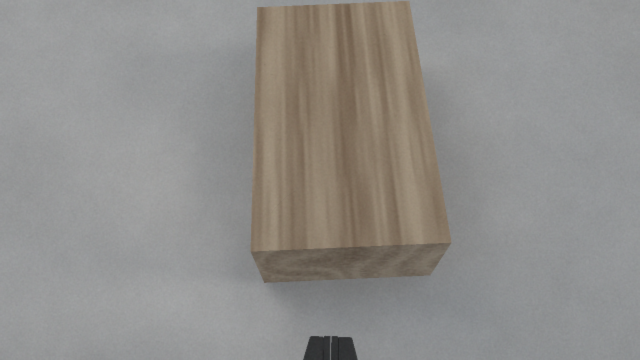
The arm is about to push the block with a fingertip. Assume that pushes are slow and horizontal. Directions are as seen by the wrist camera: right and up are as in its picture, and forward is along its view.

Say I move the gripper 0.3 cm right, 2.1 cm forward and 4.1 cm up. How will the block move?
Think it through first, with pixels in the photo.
The push goes from (330, 342) to (338, 210).
In the photo, it goes mostly up.
The center of mass is at (339, 135). Projected to the push's height, it's at (340, 127).
The push's line passes through the center of mass.
Pushing up, through the center of mass, slides it with almost no turn.
Answer: It slides along with almost no turn.

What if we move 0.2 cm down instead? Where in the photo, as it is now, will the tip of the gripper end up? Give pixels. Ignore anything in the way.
(330, 348)

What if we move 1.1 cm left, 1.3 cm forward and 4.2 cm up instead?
(299, 208)

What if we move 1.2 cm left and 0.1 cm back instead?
(293, 343)
